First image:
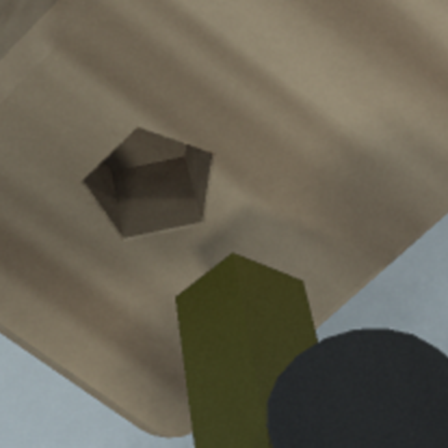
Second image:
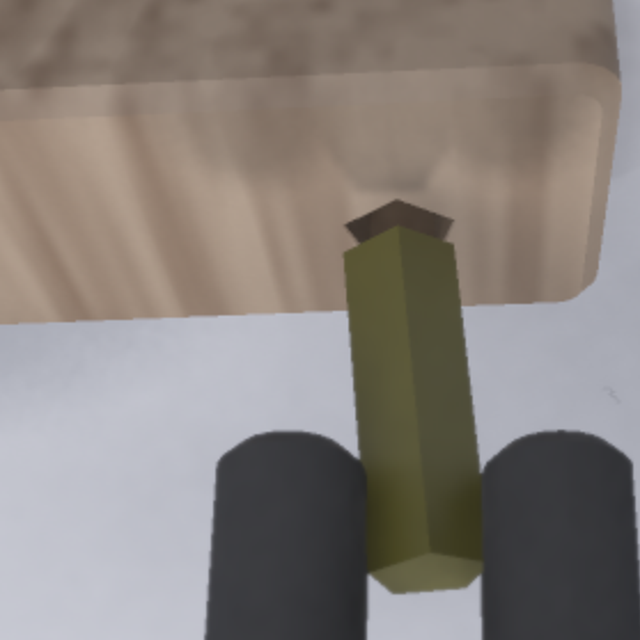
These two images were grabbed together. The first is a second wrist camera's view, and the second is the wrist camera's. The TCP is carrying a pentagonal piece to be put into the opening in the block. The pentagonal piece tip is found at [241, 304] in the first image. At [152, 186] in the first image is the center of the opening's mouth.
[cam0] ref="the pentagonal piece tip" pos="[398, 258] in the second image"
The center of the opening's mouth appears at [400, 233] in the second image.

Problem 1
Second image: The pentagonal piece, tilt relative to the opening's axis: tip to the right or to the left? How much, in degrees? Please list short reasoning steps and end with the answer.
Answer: Tip at [398, 258]
20 mm back along its center line: [419, 466]
If it were straight, that would be at [401, 467]
The difference has a component of 17.6 px to the right
At about 12.37 px/mm, that's 17.6 / 12.37 = 1.4 mm
Its back end leans asin(1.4 / 20) = 4° that way, so its tip points to the left
Answer: Left, 4°
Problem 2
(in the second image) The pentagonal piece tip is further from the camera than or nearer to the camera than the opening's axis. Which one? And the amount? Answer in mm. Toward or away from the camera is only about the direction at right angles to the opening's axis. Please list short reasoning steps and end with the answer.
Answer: The second image: tip at [398, 258], opening at [400, 233]
The first image: tip at [241, 304], opening at [152, 186]
Let g be the gap along the axis, d the offset away from the second image's camera, and s the offset to the right in the second image
s ≈ -0.2 mm
In the second image it looks 2.1 mm out along the axis: 0.83 g + 0.55 d = 2.1
In the first image it looks 9.8 mm out along the axis: 0.56 g - 0.69 d + 0.46 s = 9.8
Solving: g = 7.8 mm, d = -8.0 mm
Answer: Nearer, 8.0 mm
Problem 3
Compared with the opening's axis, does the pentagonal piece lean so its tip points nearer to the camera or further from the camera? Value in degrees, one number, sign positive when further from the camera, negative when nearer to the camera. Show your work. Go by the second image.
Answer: If it were straight, the pentagonal piece would be seen about 57° from end-on
It's seen about 57° from end-on
Its back end leans 57 - 57 = 0°
Answer: 0
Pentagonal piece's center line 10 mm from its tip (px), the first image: [259, 402]
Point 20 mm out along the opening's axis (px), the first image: [188, 354]
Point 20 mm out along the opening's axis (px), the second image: [403, 423]
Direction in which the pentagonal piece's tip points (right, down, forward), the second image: [-0.09, -0.91, 0.41]
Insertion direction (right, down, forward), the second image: [-0.02, -0.91, 0.41]
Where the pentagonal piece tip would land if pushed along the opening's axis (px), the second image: [397, 183]
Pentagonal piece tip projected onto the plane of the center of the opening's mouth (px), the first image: [224, 242]
